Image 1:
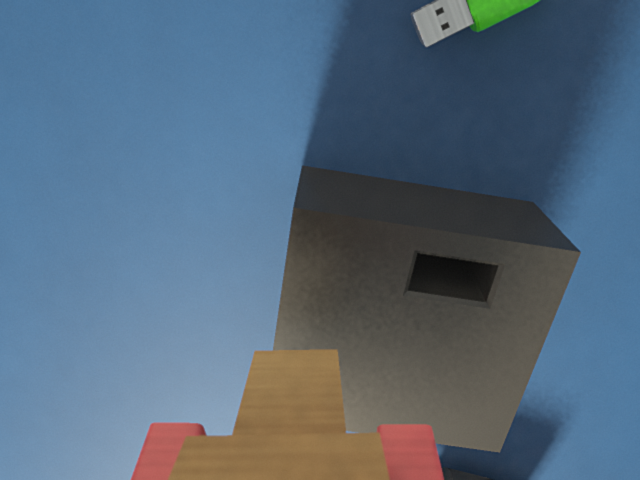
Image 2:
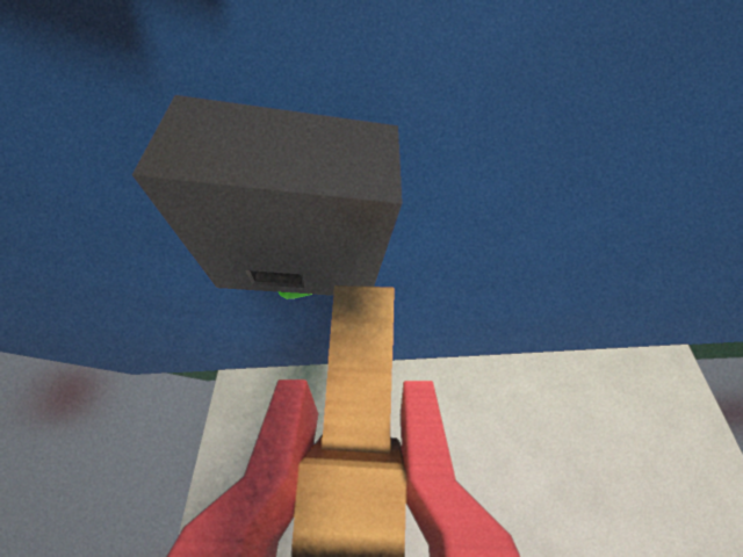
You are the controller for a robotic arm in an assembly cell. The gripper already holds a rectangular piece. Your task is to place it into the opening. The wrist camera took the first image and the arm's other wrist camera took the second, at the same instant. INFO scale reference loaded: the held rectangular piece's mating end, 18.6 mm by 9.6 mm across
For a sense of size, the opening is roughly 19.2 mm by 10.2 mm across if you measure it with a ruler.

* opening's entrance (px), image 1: (453, 280)
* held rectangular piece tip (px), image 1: (296, 369)
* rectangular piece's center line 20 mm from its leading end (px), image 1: (293, 415)
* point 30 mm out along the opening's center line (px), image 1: (486, 360)
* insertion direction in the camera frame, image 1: [0.03, -0.42, 0.91]
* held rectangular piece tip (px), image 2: (365, 289)
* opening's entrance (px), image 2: (276, 279)
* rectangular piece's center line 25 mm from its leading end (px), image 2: (360, 369)
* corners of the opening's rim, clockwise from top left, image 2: (248, 271), (300, 275), (302, 286), (254, 283)
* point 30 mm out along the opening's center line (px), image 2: (263, 355)
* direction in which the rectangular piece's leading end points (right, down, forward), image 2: [0.04, -0.97, 0.25]
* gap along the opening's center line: 12.3 mm
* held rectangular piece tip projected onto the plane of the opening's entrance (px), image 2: (365, 257)
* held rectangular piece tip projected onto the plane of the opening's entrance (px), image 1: (300, 337)
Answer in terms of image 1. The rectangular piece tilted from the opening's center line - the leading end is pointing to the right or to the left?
left
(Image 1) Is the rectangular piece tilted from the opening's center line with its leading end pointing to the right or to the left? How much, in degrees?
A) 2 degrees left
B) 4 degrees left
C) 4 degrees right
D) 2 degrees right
B
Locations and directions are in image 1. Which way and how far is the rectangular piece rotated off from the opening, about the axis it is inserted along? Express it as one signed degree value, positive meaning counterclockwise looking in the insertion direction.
+10°
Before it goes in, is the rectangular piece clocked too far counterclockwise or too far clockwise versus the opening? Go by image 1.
counterclockwise
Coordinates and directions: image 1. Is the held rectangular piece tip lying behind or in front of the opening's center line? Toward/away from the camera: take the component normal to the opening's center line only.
behind
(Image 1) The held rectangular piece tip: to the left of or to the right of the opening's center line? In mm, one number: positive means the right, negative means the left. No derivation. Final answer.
-38.1
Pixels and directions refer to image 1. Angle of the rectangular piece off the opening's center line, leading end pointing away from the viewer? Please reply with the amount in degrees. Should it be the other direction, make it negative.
13
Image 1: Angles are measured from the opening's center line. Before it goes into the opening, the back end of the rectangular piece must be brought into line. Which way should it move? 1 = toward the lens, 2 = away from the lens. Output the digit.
2
